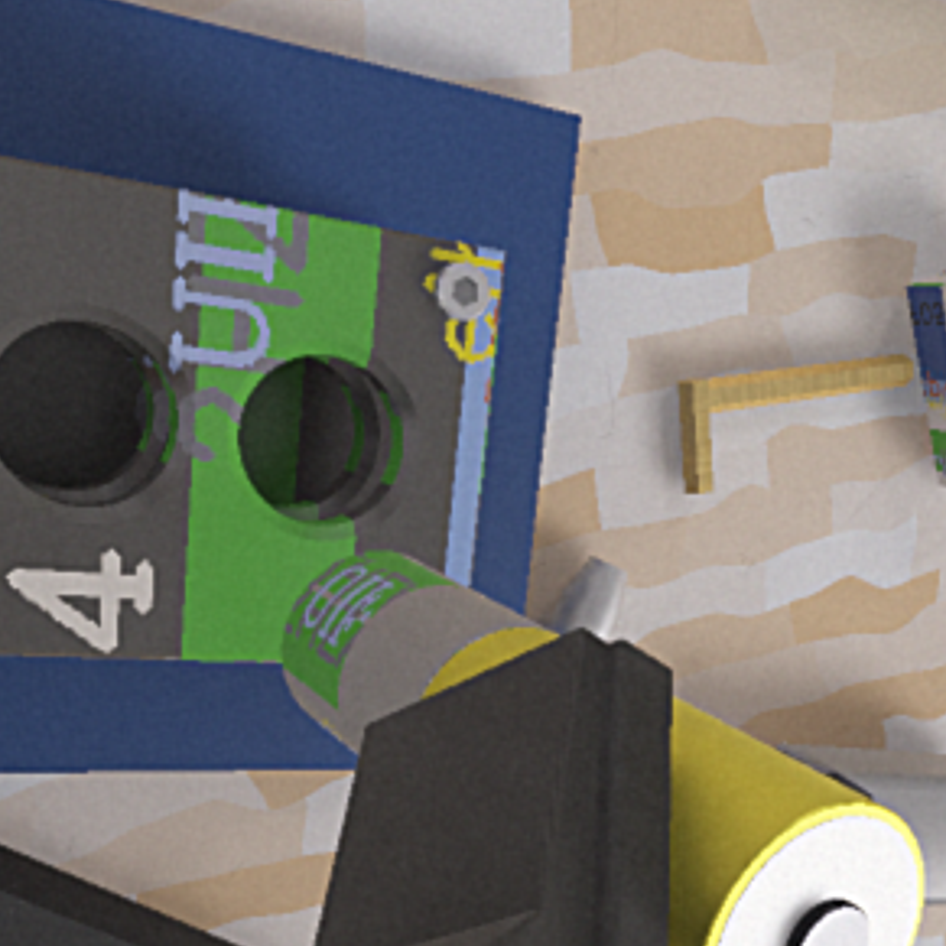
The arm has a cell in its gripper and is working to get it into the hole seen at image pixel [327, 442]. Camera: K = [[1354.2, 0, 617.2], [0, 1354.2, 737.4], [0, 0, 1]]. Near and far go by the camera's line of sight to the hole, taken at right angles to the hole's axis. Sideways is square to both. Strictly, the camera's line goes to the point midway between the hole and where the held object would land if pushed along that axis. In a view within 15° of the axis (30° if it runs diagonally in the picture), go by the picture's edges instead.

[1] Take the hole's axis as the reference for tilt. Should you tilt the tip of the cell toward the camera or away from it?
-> away
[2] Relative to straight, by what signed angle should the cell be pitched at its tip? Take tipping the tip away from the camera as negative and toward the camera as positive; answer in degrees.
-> -8.3°
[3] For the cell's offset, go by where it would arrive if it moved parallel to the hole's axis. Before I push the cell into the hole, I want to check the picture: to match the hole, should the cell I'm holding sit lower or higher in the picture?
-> higher
